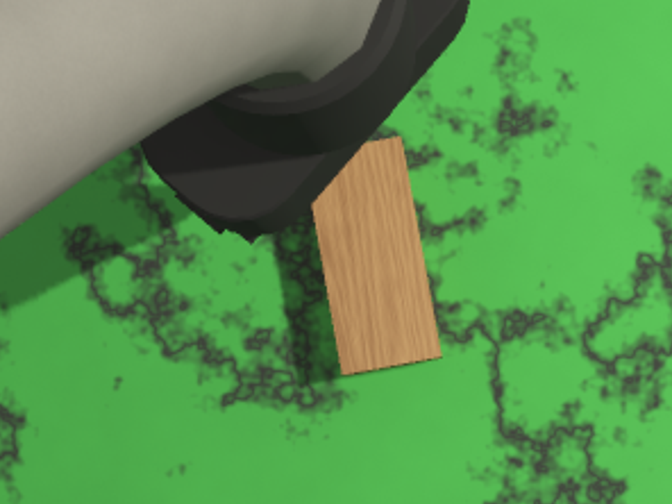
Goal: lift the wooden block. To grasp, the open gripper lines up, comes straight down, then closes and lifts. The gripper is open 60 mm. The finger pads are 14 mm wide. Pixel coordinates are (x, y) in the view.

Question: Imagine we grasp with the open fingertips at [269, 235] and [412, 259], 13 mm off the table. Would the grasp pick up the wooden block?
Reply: No.
